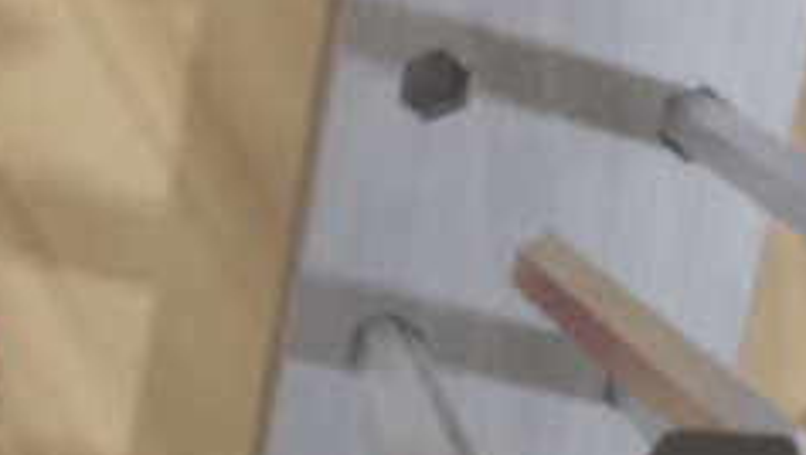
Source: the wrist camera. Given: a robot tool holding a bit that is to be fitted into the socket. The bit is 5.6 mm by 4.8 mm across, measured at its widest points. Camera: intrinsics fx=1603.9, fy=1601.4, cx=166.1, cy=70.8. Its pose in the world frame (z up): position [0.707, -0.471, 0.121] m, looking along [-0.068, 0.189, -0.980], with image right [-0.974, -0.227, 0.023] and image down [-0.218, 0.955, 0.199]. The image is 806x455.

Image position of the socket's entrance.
(435, 87)
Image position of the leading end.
(541, 261)
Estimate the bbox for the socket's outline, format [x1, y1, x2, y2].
[400, 51, 471, 122]
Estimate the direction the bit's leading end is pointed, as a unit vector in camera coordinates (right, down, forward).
[-0.33, -0.35, 0.88]
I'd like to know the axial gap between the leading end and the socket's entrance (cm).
2.2 cm
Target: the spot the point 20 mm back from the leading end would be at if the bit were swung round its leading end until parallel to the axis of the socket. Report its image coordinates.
(627, 370)
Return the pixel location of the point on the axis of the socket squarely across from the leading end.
(495, 153)
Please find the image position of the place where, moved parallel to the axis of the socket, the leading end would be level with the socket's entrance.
(474, 179)
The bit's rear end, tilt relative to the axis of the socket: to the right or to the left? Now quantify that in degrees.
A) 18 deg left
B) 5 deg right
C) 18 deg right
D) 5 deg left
C
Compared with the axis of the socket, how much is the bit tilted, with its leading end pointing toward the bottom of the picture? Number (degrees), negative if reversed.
-10
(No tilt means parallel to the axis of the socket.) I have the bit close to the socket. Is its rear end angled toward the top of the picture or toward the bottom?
Bottom
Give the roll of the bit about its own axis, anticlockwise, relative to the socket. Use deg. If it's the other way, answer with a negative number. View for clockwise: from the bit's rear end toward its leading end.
4
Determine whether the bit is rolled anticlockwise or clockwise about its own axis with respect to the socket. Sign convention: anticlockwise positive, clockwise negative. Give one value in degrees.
4
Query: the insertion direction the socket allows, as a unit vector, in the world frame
[0.00, 0.00, -1.00]
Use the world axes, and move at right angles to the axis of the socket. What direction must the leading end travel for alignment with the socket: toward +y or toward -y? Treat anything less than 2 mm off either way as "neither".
-y
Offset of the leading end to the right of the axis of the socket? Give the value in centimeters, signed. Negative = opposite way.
0.4
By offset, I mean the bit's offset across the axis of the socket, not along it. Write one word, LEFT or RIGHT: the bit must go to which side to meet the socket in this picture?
LEFT
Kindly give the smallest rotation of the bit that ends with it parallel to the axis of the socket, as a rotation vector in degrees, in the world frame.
[5, 20, 0]
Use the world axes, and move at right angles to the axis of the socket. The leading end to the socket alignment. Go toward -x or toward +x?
+x
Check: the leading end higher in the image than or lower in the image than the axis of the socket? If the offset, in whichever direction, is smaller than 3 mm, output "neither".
lower
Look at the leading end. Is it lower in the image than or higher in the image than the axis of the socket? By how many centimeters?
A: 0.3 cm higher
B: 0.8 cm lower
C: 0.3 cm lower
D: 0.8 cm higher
B
